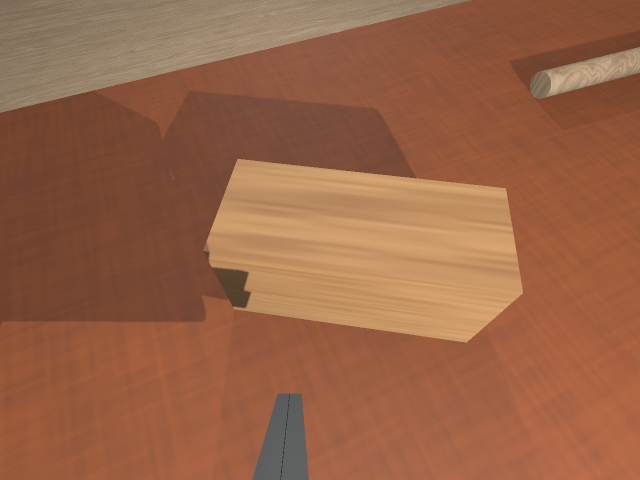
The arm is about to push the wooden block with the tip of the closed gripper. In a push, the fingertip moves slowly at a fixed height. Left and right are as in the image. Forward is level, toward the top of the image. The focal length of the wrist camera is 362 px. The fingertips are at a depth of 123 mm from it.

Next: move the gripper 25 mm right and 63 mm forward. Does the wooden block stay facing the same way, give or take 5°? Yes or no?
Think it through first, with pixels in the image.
The push goes from (290, 408) to (354, 249).
In the image, it goes mostly up.
The center of mass is at (356, 254). Projected to the push's height, it's at (359, 237).
The push's line passes through the center of mass.
Pushing up, through the center of mass, slides it with almost no turn.
Answer: Yes
